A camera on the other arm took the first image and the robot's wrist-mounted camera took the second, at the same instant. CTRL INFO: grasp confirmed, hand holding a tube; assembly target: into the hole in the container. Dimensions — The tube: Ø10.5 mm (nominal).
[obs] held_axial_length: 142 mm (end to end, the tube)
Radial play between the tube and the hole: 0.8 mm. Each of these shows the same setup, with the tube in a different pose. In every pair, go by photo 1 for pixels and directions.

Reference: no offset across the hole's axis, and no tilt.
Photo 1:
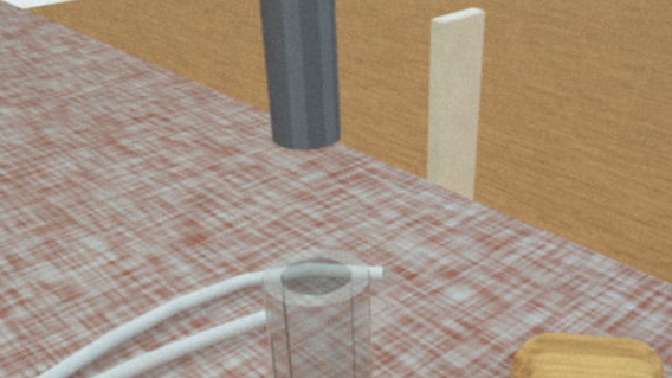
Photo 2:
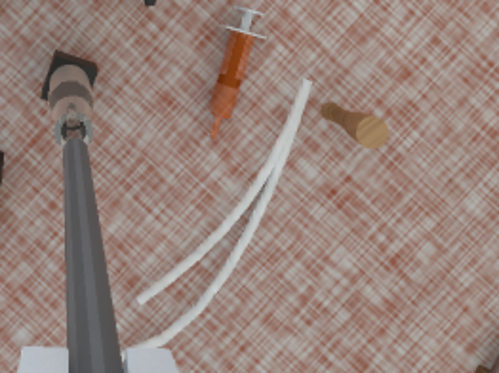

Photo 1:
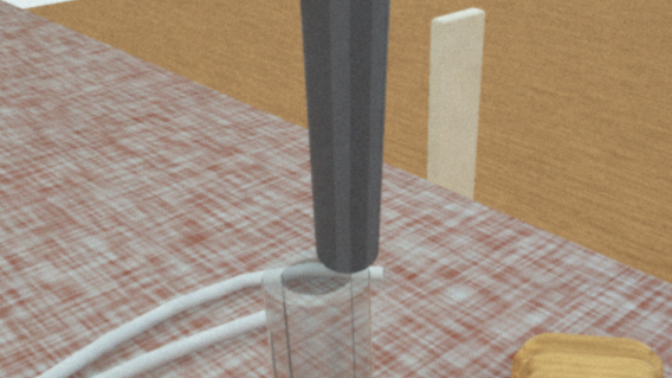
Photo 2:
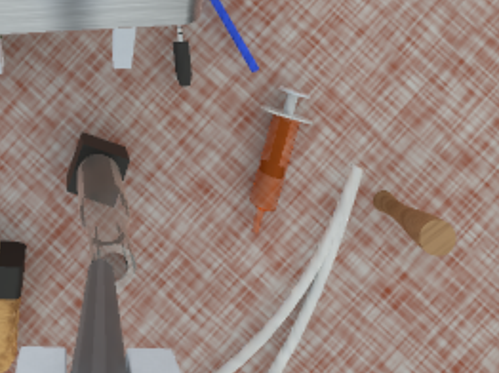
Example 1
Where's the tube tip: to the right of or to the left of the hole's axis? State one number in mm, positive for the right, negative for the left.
+5.5
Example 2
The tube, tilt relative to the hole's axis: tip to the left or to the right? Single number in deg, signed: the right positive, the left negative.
-1
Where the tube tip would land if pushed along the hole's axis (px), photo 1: x=348, y=278

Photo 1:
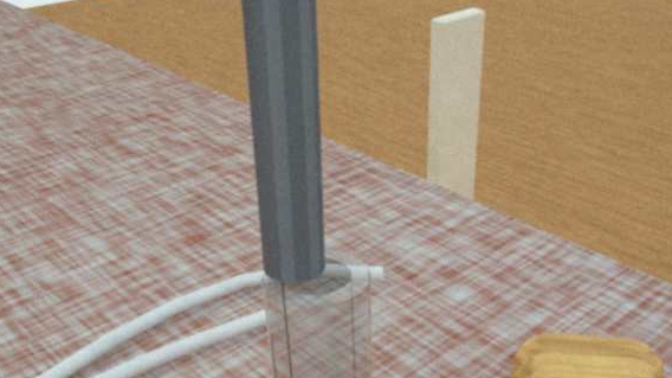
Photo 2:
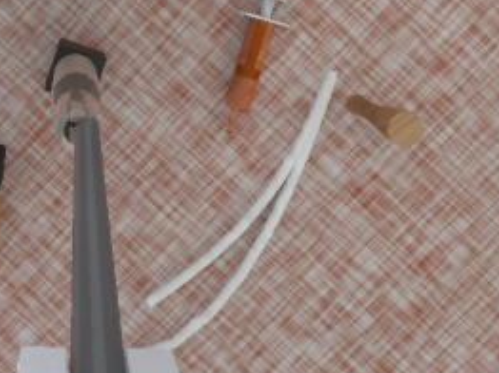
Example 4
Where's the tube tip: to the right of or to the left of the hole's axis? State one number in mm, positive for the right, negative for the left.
-3.6
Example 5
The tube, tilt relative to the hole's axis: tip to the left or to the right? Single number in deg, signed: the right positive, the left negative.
-1
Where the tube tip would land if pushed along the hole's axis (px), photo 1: x=295, y=274

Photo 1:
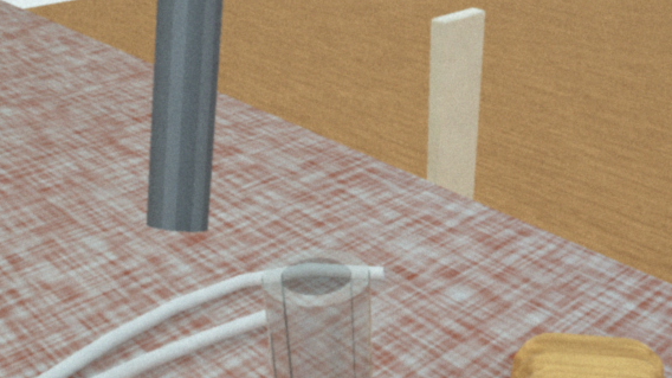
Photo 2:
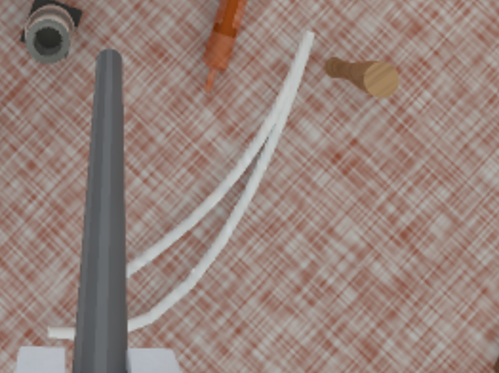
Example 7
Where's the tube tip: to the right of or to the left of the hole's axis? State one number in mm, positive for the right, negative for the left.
-22.5
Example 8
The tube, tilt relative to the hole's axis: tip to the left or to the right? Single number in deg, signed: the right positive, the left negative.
-11
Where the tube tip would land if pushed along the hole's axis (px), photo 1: x=182, y=252

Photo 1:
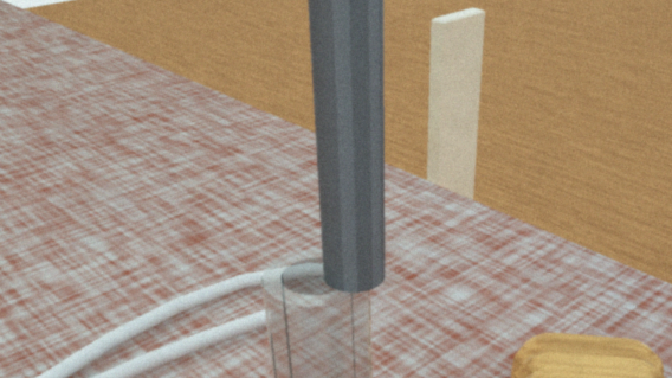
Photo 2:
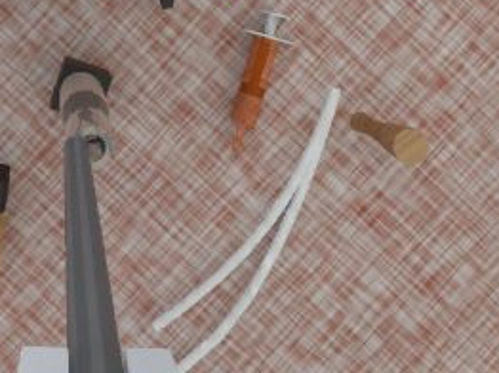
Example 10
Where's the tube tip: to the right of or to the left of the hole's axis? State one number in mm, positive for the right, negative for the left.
+6.5
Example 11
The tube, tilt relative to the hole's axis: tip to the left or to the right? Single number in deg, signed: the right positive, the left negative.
0
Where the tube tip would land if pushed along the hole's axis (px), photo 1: x=354, y=277

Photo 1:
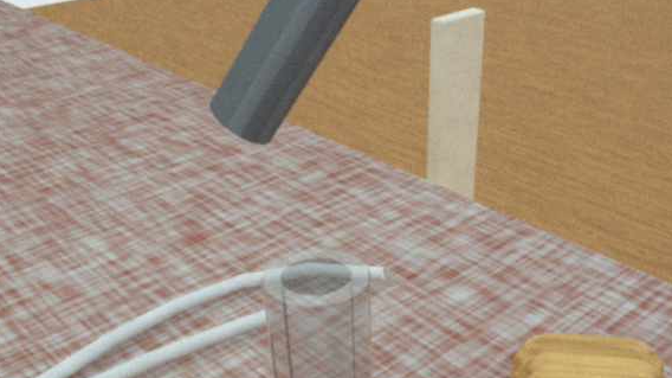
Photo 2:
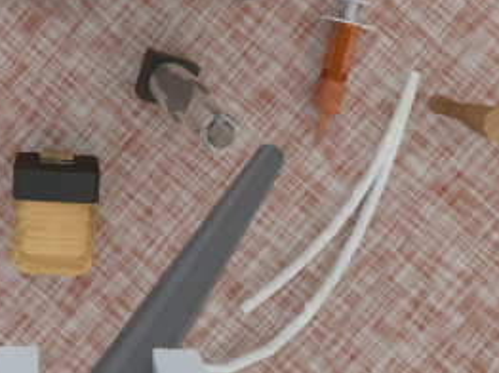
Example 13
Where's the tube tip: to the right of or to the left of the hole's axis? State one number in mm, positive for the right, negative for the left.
-9.7
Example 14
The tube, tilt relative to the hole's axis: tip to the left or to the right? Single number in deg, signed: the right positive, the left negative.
-34
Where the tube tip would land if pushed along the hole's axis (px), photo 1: x=258, y=273
